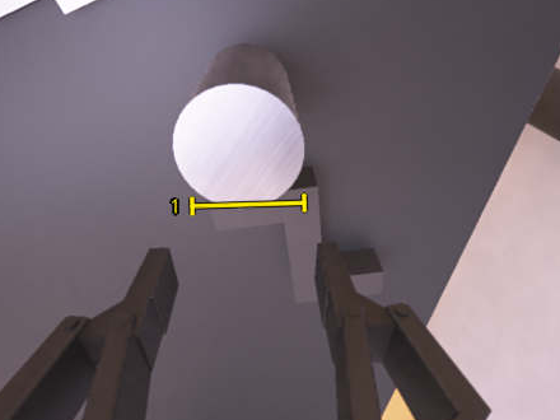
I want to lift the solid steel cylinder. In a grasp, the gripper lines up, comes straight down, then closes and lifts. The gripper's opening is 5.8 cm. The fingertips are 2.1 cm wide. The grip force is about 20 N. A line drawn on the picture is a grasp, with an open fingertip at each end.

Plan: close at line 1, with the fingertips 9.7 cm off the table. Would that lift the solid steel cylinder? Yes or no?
No
